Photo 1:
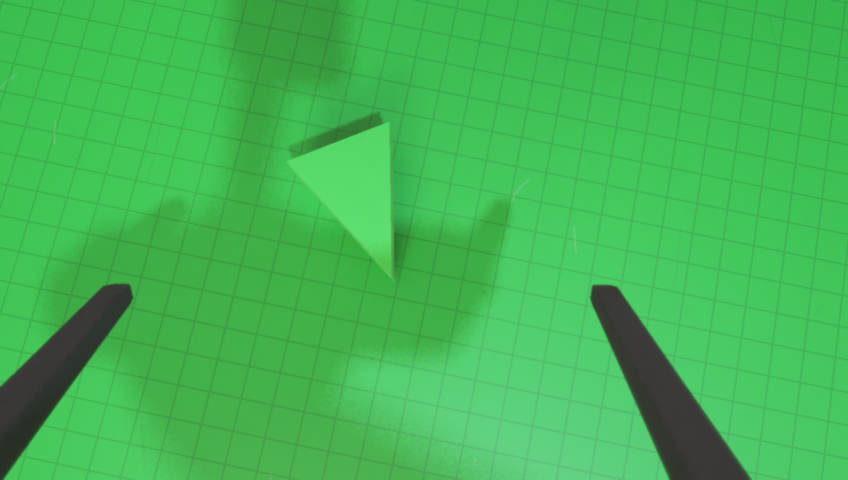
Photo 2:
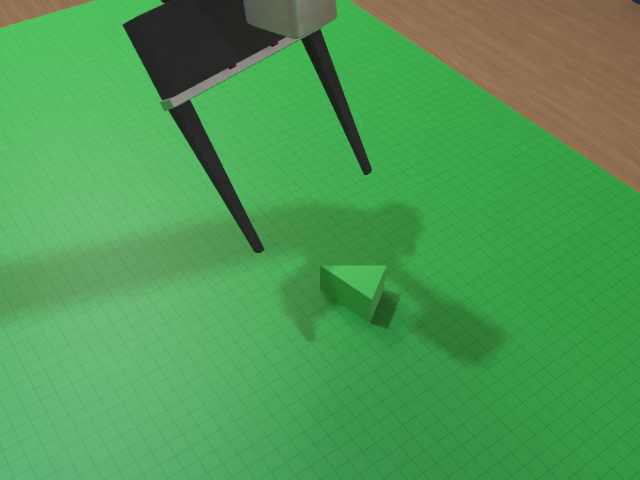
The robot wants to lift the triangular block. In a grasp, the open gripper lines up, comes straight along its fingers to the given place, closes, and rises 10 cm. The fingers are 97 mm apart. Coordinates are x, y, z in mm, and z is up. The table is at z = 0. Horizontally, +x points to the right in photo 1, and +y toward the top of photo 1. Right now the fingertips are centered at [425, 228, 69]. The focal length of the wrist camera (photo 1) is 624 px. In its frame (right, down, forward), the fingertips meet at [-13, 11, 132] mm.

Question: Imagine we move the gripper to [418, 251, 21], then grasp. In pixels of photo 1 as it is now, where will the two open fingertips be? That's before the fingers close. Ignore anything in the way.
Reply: [185, 220] and [517, 221]

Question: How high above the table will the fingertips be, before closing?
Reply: 21 mm

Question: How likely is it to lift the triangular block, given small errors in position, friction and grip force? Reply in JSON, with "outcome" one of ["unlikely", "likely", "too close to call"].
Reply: {"outcome": "likely"}

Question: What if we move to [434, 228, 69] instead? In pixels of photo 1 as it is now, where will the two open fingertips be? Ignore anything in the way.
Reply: [175, 291] and [633, 292]

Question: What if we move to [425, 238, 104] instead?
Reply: [34, 215] and [650, 217]
